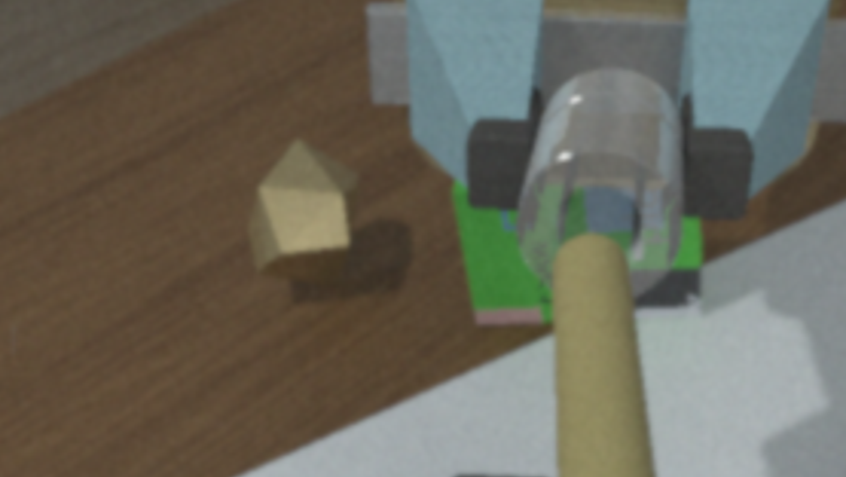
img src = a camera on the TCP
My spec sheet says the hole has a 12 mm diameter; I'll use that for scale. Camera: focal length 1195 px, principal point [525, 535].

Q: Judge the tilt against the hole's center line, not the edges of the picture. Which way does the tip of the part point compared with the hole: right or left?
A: Left
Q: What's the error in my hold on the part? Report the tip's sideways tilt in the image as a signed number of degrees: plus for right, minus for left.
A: -5°
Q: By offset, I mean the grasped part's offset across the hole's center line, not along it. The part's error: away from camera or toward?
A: Toward the camera.
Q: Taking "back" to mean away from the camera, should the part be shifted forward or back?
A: back
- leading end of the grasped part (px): [590, 270]
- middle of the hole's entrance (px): [598, 230]
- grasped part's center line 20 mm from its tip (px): [596, 351]
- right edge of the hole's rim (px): [641, 236]
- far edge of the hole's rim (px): [593, 270]
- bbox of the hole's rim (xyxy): [556, 189, 641, 270]
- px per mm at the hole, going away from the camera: 6.7
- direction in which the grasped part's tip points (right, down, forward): [0.01, -0.63, 0.78]
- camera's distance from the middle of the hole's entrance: 17.3 cm
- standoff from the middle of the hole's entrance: 19.3 mm
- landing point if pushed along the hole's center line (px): [599, 207]
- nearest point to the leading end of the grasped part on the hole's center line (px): [590, 295]
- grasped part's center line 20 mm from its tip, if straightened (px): [579, 350]
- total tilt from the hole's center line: 6 degrees
